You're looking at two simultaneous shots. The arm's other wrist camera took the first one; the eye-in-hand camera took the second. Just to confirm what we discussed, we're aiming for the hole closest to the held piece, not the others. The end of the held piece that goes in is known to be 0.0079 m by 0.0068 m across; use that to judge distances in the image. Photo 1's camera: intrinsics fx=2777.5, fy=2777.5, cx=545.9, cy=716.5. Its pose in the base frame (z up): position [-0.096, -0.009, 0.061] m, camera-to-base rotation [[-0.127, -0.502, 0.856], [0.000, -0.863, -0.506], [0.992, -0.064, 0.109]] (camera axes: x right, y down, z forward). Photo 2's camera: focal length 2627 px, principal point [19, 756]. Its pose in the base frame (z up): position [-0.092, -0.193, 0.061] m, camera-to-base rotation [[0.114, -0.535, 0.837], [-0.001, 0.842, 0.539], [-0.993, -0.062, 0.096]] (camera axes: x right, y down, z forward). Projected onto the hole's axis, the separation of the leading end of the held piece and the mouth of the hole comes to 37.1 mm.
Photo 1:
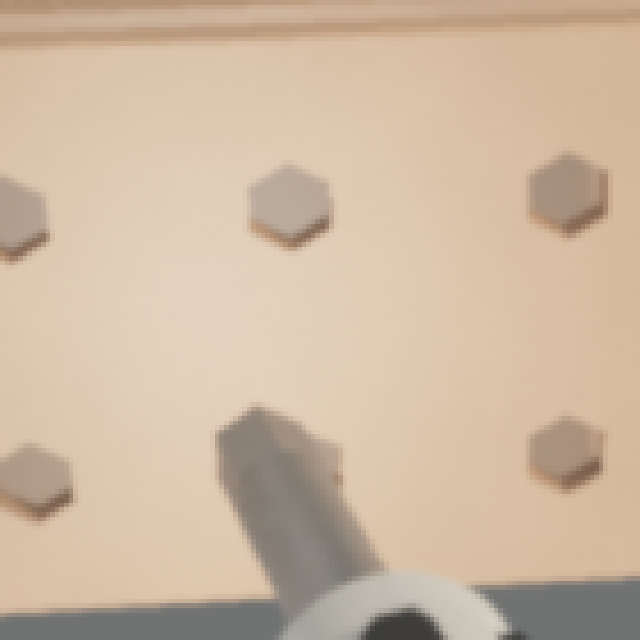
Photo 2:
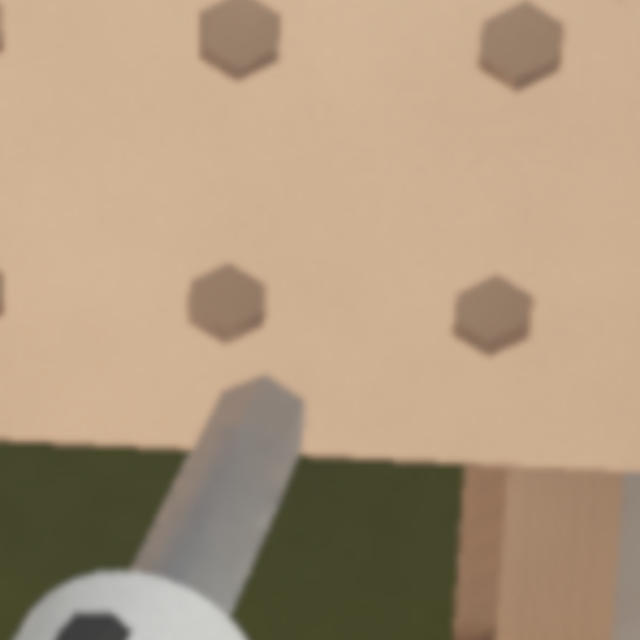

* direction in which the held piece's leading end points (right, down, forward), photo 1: [-0.29, -0.46, 0.84]
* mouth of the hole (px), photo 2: [227, 304]
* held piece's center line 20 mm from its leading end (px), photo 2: [209, 531]
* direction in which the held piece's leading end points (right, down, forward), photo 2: [0.28, -0.54, 0.79]
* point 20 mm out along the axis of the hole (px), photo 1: [301, 291]
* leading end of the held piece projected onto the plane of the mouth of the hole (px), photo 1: [242, 275]
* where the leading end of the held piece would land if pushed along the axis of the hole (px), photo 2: [278, 244]
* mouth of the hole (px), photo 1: [289, 208]
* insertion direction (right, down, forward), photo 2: [0.11, -0.54, 0.84]
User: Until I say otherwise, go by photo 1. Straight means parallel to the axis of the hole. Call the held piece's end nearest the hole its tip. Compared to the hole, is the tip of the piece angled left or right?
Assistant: Left.
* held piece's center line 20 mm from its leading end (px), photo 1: [315, 554]
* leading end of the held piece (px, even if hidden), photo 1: [258, 448]
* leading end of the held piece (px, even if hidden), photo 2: [263, 415]
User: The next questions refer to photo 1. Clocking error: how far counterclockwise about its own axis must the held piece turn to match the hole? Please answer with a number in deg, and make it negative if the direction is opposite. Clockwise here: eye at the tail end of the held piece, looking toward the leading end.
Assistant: 0
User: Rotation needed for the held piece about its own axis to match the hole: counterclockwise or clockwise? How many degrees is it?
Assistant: 0°
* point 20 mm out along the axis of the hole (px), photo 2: [216, 392]
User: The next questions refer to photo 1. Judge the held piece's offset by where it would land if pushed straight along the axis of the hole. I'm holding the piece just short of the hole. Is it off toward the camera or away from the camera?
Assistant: It's off away from the camera.
